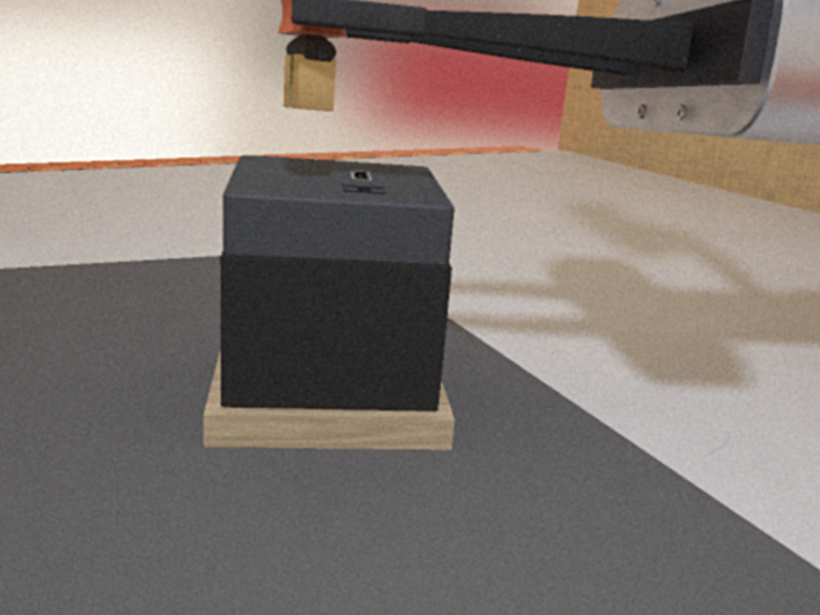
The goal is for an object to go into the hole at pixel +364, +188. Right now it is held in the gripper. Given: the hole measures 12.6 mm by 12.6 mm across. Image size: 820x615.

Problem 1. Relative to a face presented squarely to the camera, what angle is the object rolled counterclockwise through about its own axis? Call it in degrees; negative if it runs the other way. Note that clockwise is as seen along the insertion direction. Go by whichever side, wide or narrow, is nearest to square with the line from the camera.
22
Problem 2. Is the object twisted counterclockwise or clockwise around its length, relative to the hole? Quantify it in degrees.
Counterclockwise, 22 degrees
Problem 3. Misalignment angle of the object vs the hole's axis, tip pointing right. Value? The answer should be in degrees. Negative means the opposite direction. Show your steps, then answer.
Tip at (308, 109)
20 mm back along its center line: (311, 42)
If it were straight, that would be at (310, 42)
The difference has a component of 0.6 px right
At about 3.32 px/mm, that's 0.6 / 3.32 = 0.2 mm
Its upper end leans asin(0.2 / 20) = 1° that way, so its tip points left
So: -1
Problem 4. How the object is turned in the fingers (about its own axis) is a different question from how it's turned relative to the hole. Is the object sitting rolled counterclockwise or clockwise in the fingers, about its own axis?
Counterclockwise
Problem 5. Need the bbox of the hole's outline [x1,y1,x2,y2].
[344, 183, 385, 193]
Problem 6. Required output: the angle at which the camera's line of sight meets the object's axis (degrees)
89 degrees
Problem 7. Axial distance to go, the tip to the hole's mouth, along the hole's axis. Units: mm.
23.7 mm
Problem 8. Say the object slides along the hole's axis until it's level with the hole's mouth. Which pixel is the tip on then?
(305, 184)
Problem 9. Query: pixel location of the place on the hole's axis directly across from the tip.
(368, 114)
